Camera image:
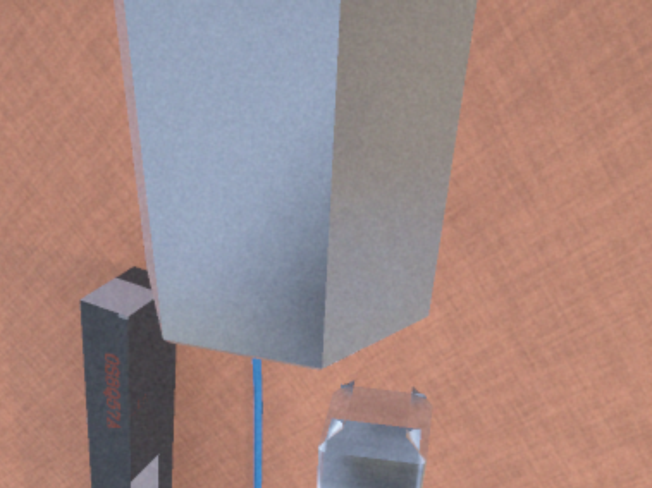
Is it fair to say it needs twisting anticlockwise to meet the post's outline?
Yes
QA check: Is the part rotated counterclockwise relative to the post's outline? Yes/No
No
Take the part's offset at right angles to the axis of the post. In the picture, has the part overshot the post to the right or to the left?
It has overshot to the left.
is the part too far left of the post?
yes
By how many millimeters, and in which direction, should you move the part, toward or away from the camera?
1.5 mm away from the camera
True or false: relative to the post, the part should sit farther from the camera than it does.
True
